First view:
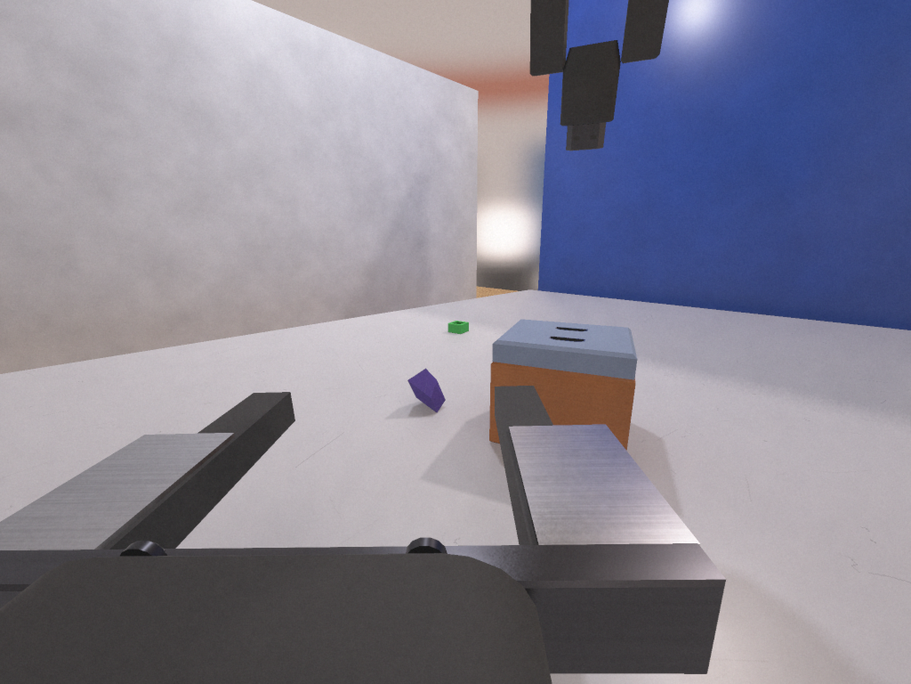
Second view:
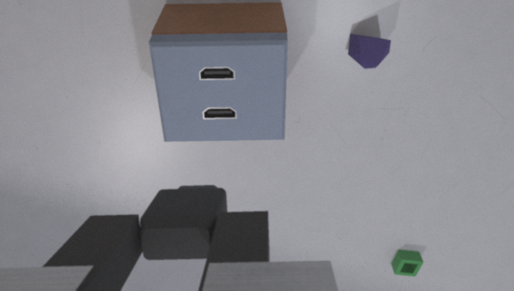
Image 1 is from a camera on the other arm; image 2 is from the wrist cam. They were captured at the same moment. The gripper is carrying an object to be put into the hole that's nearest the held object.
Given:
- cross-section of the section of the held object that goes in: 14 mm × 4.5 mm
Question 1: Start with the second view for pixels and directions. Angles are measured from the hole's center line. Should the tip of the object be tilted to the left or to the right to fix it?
The tip should be tilted to the left.
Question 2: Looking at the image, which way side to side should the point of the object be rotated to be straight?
Left
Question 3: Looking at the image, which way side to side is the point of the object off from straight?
Right
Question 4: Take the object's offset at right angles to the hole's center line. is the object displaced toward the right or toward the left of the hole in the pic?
toward the left
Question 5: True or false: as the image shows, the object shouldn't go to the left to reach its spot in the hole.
True
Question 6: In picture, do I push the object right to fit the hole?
Yes
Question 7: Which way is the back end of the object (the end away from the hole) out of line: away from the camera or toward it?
Toward it
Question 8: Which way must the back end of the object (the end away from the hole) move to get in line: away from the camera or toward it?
Away from the camera
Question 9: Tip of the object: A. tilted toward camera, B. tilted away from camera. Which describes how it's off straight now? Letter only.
B
